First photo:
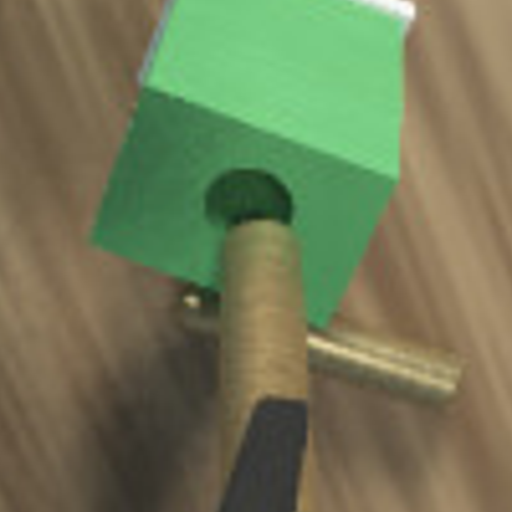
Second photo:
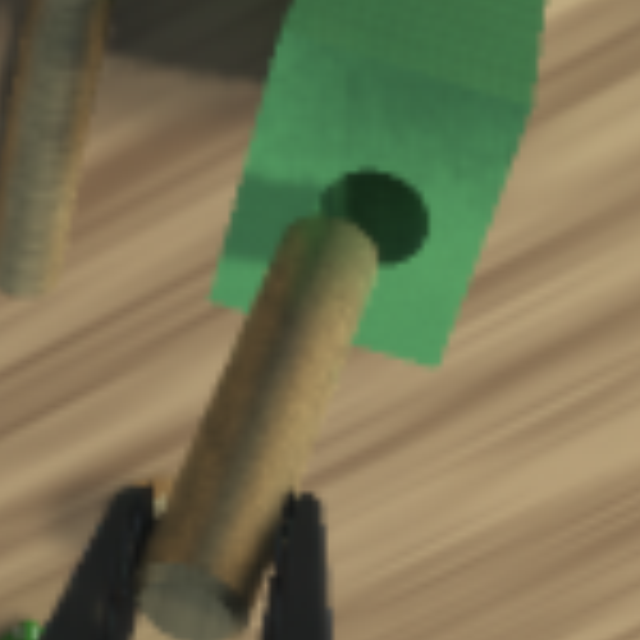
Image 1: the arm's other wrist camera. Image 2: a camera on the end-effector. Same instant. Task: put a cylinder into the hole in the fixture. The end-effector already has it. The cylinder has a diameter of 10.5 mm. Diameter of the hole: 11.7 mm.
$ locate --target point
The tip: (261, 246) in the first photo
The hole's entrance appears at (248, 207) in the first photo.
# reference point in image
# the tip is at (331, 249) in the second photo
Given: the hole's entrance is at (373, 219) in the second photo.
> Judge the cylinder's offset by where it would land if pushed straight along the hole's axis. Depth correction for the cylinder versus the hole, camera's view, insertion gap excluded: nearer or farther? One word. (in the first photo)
nearer
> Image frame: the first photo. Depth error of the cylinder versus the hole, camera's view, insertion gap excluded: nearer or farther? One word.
farther
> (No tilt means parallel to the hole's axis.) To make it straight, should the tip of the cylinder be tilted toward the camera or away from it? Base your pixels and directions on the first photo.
The tip should be tilted 5° away from the camera.
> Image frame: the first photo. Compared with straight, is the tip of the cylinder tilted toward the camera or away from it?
The tip is tilted 5° toward the camera.
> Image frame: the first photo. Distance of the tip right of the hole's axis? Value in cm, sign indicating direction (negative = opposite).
0.2
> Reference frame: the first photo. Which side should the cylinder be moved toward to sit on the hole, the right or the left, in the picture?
left
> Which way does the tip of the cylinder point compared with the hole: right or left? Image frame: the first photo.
Left
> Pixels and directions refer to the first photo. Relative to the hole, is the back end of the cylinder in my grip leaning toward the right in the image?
Yes
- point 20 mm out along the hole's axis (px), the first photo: (232, 297)
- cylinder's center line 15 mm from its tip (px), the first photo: (262, 325)
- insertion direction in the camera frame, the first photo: [-0.06, -0.47, 0.88]
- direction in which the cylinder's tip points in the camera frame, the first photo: [-0.14, -0.56, 0.81]
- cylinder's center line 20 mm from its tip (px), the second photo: (278, 381)
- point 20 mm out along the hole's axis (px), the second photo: (344, 332)
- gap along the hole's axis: 0.3 cm
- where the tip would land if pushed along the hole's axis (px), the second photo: (335, 234)
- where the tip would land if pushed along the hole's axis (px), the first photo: (263, 234)
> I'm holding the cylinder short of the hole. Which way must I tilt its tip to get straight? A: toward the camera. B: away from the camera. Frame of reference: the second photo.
B
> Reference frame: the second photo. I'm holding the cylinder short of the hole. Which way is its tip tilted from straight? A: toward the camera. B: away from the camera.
A
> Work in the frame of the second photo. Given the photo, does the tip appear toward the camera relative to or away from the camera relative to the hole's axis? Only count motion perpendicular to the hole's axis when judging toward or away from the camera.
away
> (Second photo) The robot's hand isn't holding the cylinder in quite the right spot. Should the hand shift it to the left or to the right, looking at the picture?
It should shift it to the right.
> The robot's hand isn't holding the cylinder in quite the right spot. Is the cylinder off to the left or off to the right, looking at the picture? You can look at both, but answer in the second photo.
It's off to the left.
